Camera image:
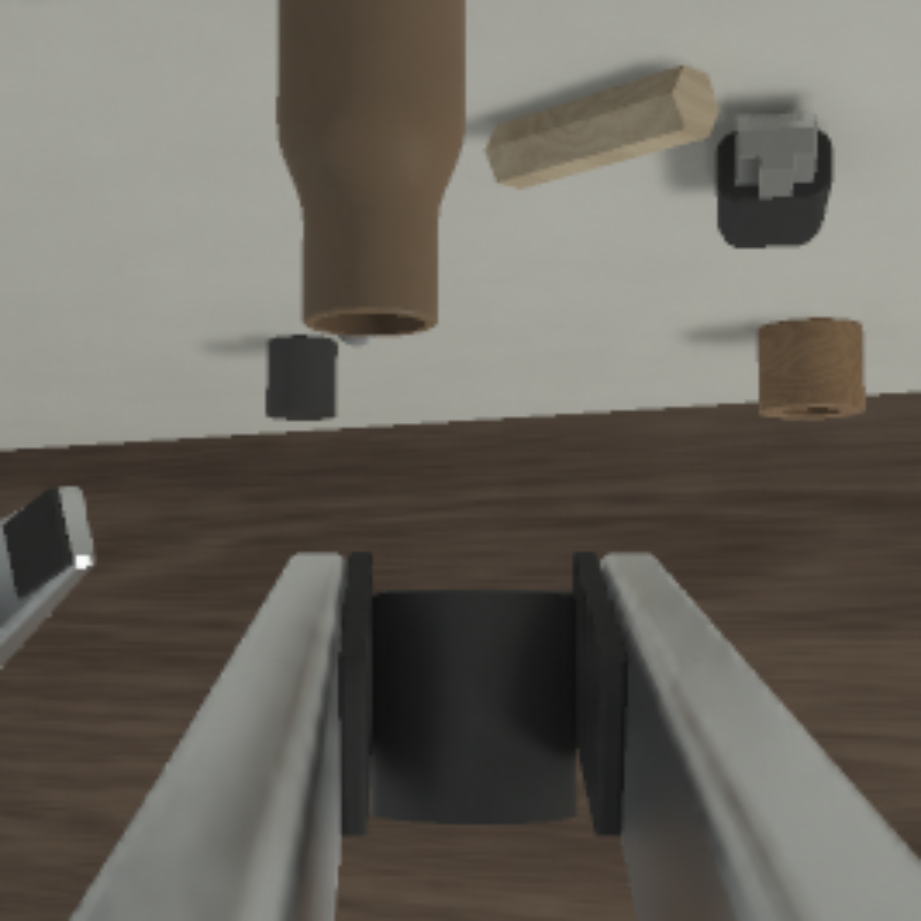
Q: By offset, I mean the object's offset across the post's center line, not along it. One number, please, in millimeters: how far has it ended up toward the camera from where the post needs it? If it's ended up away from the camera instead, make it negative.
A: +24 mm

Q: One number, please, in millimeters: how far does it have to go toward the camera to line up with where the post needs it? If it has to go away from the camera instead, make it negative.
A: -24 mm

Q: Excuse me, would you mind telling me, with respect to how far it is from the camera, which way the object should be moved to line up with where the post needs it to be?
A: Farther from the camera

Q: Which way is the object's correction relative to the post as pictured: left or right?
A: Left
